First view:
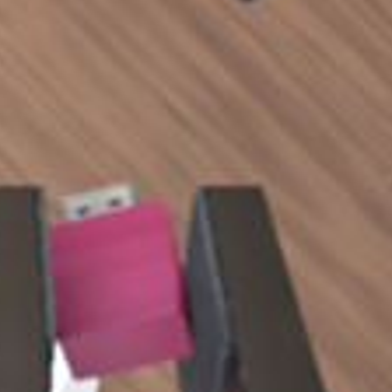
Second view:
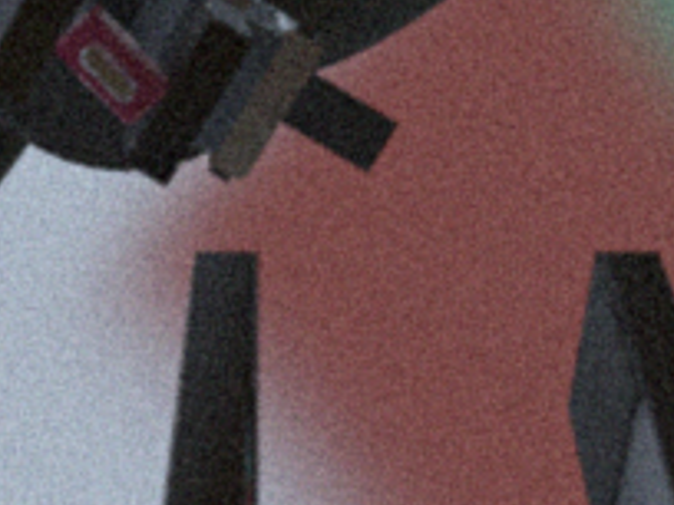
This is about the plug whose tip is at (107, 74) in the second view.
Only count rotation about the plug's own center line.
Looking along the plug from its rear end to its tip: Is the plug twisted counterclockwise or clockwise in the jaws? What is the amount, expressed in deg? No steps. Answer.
Counterclockwise, 16°
